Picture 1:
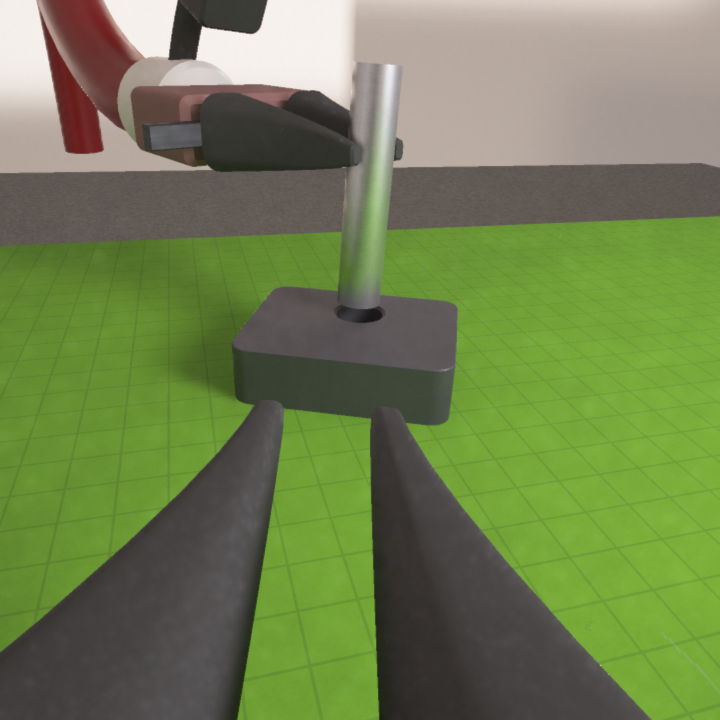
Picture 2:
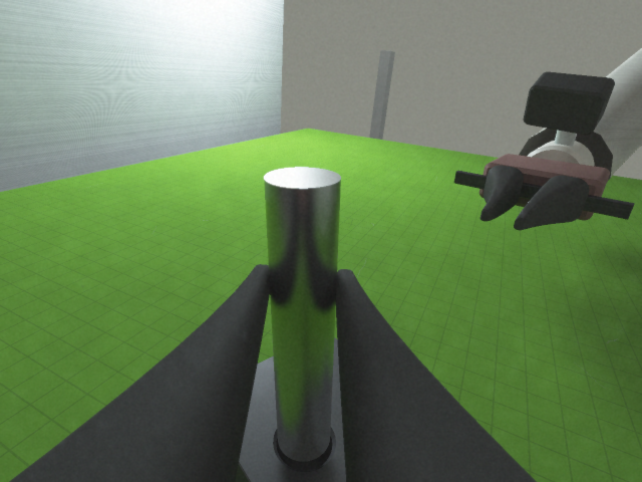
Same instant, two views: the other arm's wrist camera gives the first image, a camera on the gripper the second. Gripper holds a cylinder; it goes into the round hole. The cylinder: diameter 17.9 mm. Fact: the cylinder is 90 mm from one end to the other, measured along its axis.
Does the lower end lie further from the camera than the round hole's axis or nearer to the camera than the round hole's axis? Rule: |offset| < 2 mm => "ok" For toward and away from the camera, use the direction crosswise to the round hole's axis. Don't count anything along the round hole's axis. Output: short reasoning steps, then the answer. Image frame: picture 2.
Picture 2: lower end at (304, 435), round hole at (304, 440)
Picture 1: lower end at (358, 301), round hole at (359, 312)
Let g be the gap along the axis, d the offset away from picture 2's camera, and s the offset to the right in picture 2
s ≈ -0.4 mm
In picture 2 it looks 1.3 mm out along the axis: 0.58 g + 0.81 d = 1.3
In picture 1 it looks 4.6 mm out along the axis: 0.92 g - 0.3 d - 0.26 s = 4.6
Solving: g = 4.4 mm, d = -1.5 mm
Final answer: ok
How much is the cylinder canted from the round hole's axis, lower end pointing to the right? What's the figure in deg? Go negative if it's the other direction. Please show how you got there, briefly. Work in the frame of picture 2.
Lower end at (304, 435)
50 mm back along its center line: (303, 316)
If it were straight, that would be at (313, 317)
The difference has a component of 10.1 px to the left
At about 3.55 px/mm, that's 10.1 / 3.55 = 2.8 mm
Its top leans asin(2.8 / 50) = 3° that way, so its lower end points to the right
Final answer: 3
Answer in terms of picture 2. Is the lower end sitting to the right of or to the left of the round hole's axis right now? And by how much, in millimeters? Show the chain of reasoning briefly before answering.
Lower end at (304, 435), round hole at (304, 440)
Gap along the axis ≈ 4.4 mm
Pushed straight in, it lands at (303, 444)
Its miss has a component of 1.1 px to the left
Scale that way ≈ 2.87 px/mm
Offset = 1.1 / 2.87 = 0.4 mm
Final answer: Left, 0.4 mm
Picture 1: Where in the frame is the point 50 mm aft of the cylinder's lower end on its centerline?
(368, 179)
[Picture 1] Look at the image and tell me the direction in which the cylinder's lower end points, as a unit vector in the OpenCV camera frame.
[-0.08, 0.90, 0.43]
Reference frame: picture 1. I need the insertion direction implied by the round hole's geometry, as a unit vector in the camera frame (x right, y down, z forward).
[-0.04, 0.88, 0.47]
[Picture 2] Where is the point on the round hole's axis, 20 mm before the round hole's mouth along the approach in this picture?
(308, 399)
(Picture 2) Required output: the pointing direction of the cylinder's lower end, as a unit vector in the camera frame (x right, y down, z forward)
[-0.02, 0.90, 0.43]
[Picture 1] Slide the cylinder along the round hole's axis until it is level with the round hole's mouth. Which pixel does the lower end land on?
(358, 310)
